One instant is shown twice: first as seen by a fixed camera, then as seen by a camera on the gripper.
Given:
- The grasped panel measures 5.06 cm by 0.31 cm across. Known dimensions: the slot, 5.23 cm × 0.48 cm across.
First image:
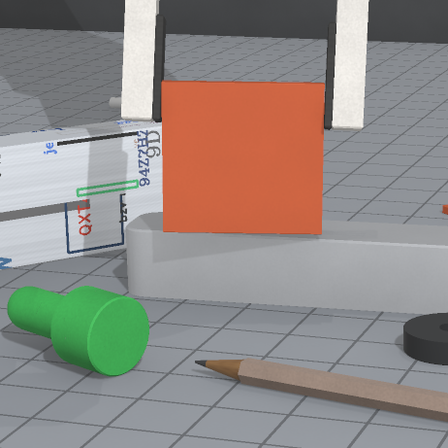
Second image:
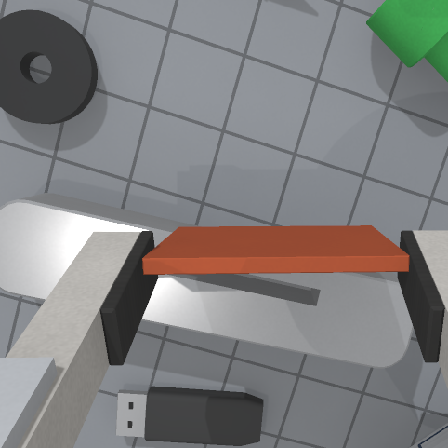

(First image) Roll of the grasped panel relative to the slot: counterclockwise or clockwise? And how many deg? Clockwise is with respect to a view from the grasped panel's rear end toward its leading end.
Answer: counterclockwise, 13°

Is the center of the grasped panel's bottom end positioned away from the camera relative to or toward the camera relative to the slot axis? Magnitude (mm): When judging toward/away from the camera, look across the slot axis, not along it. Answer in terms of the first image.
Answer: toward, 12.4 mm

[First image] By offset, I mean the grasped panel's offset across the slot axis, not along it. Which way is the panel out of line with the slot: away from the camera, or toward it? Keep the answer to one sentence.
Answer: It is out of line toward the camera.

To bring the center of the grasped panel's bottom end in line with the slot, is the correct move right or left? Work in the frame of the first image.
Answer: right

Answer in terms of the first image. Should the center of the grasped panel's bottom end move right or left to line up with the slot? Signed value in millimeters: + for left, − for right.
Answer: -14.3

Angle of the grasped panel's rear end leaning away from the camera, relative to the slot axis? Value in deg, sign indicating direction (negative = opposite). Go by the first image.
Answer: 0

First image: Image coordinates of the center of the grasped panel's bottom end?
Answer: (242, 232)

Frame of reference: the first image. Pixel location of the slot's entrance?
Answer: (286, 230)

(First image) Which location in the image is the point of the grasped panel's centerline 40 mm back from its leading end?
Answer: (243, 107)

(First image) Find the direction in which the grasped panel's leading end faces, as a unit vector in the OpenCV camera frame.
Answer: [-0.01, 0.95, 0.33]

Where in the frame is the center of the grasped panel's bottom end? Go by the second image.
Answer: (276, 232)

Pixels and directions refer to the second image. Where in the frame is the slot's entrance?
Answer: (225, 277)

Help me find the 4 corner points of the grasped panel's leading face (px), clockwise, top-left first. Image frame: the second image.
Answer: (179, 226), (371, 225), (371, 237), (179, 238)

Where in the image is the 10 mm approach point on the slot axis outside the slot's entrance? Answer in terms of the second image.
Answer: (223, 286)

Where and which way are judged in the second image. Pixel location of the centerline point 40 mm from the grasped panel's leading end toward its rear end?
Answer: (277, 258)

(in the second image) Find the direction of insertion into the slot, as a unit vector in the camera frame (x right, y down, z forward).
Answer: [-0.08, -0.21, 0.97]

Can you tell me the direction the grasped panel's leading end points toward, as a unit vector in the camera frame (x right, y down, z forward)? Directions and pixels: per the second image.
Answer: [-0.06, -0.20, 0.98]

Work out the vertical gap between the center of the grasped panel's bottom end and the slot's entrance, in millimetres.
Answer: 2.9 mm

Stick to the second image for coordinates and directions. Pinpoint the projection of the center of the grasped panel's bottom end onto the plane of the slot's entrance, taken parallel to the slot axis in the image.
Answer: (276, 230)

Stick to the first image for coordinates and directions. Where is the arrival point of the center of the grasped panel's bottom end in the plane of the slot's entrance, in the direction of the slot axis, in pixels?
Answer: (242, 241)
